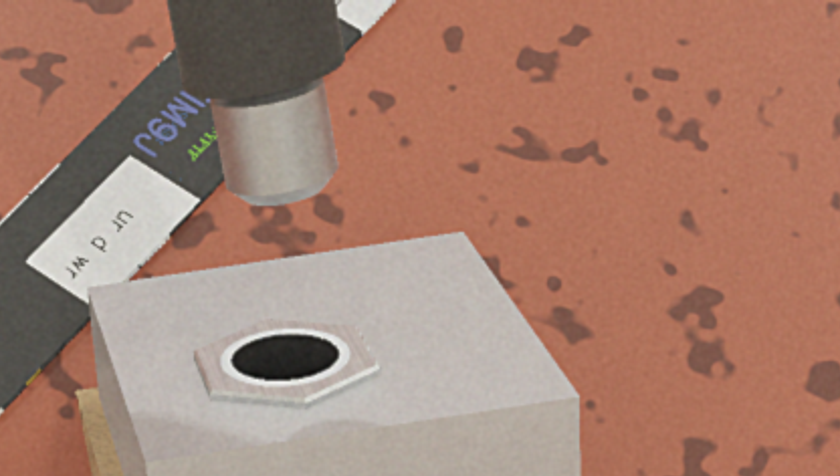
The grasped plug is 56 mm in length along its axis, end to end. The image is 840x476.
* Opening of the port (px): (285, 357)
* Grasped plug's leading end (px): (284, 192)
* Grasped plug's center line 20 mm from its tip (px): (254, 20)
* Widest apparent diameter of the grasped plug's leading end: 79 px
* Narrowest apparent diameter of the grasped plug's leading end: 24 px
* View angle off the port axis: 64 degrees
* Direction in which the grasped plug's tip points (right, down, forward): [0.21, 0.90, 0.39]
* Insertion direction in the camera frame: [0.11, 0.87, 0.48]
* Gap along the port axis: 24.7 mm
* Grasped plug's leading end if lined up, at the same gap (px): (272, 166)
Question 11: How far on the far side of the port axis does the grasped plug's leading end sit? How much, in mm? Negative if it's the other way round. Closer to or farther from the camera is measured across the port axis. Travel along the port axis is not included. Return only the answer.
-8.1
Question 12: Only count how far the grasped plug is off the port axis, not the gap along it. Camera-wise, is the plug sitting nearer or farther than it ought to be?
nearer
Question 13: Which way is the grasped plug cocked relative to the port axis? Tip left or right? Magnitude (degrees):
Right, 6 degrees
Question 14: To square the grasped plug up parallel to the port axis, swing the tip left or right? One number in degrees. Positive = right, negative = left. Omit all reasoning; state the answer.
-6
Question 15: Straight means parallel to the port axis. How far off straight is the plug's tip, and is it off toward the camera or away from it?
5°, toward the camera
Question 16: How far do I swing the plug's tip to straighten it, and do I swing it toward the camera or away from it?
5°, away from the camera
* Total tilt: 8 degrees
